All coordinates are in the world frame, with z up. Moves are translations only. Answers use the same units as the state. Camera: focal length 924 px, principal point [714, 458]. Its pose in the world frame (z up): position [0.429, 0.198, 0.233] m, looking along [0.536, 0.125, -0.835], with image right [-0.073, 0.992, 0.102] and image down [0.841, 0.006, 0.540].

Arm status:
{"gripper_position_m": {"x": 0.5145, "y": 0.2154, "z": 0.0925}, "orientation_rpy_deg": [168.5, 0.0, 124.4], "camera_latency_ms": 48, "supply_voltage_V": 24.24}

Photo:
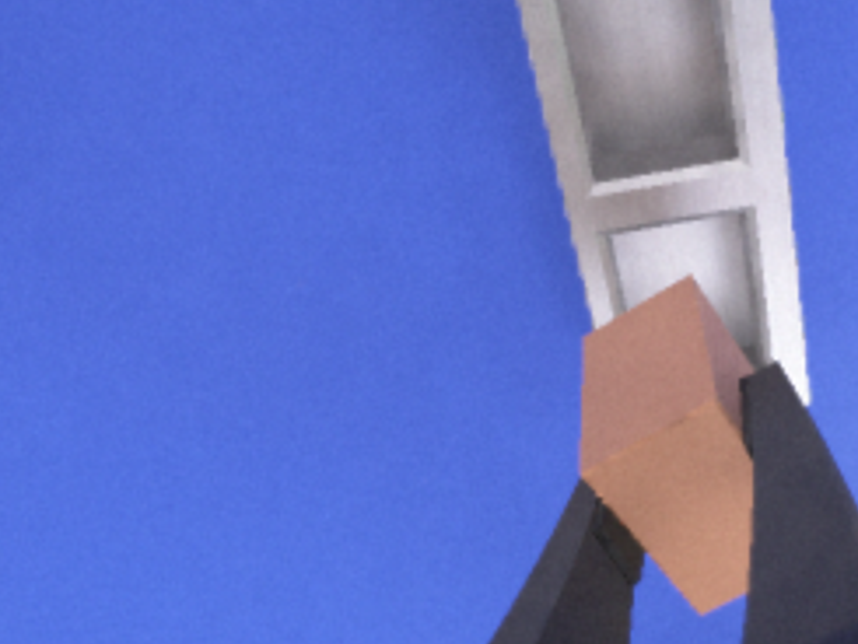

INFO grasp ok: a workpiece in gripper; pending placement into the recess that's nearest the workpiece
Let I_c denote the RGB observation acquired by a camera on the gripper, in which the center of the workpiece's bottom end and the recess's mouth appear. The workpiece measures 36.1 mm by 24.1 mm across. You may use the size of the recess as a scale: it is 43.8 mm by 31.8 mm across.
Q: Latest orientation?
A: [168.5, 0.0, 124.4]
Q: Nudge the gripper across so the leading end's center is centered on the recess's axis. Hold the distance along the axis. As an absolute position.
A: {"x": 0.5177, "y": 0.2196, "z": 0.0925}
